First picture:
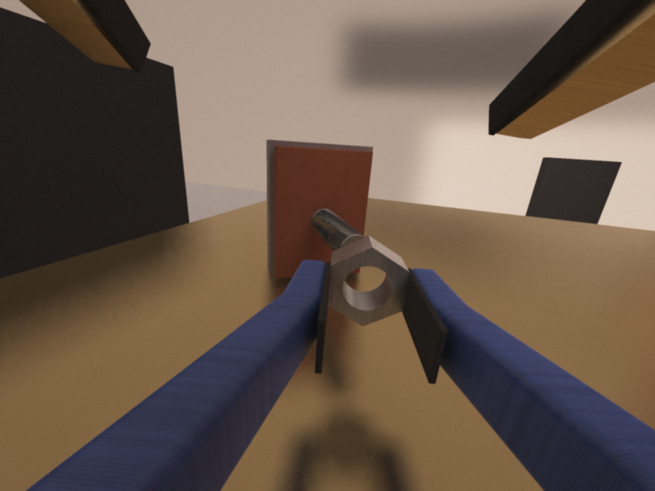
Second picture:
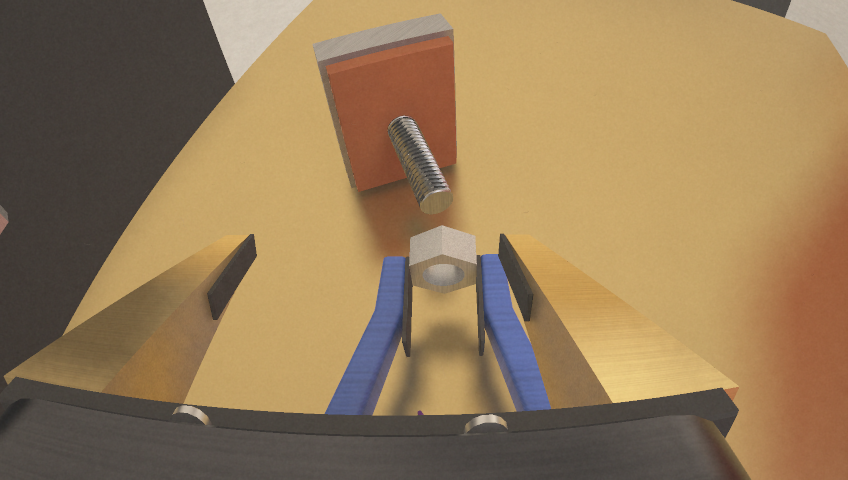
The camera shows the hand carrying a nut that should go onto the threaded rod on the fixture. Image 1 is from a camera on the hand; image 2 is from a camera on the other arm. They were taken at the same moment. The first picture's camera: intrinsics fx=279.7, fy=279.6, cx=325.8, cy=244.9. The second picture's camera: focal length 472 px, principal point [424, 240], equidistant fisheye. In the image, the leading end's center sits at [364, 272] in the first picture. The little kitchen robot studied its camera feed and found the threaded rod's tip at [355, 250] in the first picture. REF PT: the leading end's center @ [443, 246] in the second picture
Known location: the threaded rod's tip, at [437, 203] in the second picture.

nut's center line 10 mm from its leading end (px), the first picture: [366, 284]
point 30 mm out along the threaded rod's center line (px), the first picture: [385, 279]
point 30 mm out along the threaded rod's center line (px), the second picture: [462, 256]
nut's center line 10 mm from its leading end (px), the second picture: [443, 267]
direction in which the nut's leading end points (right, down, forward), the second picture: [0.02, -0.81, 0.58]
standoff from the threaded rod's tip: 23 mm
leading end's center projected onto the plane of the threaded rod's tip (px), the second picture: [425, 206]
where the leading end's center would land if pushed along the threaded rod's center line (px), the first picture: [344, 251]
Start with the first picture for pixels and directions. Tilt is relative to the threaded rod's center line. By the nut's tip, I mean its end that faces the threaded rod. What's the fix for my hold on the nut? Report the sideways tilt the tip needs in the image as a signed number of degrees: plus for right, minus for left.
-19°
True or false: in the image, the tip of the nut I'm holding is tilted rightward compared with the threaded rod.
True
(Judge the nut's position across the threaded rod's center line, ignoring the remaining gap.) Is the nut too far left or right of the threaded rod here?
left
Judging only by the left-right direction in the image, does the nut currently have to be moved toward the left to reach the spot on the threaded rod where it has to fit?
No
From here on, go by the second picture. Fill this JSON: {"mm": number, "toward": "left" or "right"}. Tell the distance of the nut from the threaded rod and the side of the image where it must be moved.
{"mm": 5, "toward": "right"}
